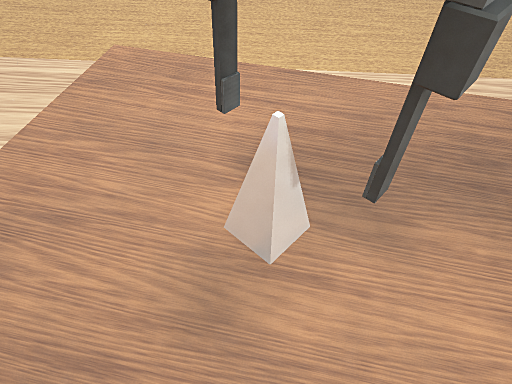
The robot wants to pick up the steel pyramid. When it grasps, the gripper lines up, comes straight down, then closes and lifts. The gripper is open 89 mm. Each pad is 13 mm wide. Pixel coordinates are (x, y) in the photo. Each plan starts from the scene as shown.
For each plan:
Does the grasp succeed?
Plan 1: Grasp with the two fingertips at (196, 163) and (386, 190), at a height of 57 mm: No
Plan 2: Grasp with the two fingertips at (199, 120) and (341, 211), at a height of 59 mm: Yes
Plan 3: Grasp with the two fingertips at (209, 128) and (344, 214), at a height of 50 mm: Yes
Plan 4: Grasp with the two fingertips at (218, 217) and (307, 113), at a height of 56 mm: Yes
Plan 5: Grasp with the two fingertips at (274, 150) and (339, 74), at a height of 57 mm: No
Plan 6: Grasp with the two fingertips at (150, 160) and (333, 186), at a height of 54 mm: No
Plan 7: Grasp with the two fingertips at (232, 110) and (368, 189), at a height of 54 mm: No
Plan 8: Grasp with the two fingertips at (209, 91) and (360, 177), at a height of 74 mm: Yes
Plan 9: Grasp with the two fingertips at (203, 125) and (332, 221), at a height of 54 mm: Yes
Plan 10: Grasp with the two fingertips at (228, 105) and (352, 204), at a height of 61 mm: Yes
